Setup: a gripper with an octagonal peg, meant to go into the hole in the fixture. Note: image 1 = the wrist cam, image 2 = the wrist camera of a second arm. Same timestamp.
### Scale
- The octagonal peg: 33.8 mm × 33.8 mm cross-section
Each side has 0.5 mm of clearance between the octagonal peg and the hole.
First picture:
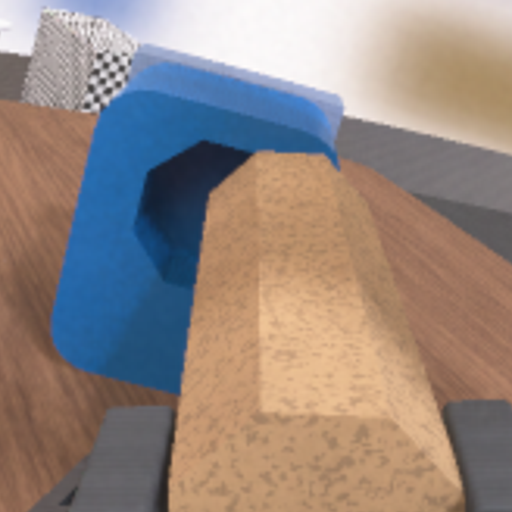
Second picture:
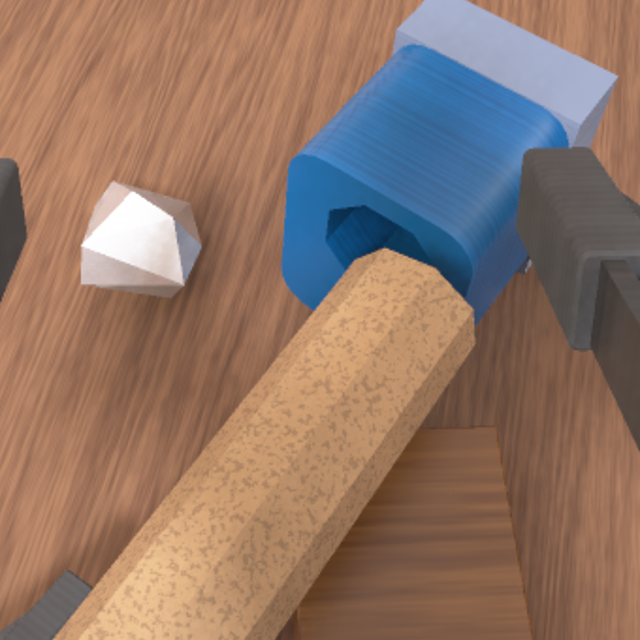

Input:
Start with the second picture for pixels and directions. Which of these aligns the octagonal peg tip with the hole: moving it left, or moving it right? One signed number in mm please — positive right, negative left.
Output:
-13.6
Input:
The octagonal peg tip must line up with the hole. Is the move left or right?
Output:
left
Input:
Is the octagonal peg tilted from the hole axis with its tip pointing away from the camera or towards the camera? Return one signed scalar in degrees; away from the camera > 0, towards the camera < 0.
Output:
-1
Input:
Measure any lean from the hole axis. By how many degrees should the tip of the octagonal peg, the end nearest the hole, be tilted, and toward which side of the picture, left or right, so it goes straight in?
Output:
2° to the right
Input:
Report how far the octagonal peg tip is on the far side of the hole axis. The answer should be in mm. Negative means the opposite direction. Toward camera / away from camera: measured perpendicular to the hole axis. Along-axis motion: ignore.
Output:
-8.7
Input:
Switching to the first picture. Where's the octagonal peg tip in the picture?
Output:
[286, 228]
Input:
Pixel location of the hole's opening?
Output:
[214, 220]
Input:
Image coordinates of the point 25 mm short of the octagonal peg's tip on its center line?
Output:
[289, 264]
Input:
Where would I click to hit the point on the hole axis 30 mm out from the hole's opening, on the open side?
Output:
[205, 258]
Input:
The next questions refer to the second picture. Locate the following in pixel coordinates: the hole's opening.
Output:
[381, 258]
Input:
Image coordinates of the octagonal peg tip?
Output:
[414, 301]
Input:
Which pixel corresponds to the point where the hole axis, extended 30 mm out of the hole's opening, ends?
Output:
[315, 336]
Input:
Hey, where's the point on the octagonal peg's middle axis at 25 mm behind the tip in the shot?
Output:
[361, 373]
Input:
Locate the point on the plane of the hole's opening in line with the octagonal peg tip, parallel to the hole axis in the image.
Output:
[433, 277]
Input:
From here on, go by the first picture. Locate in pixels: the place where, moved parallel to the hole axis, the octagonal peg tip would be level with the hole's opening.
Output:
[286, 218]
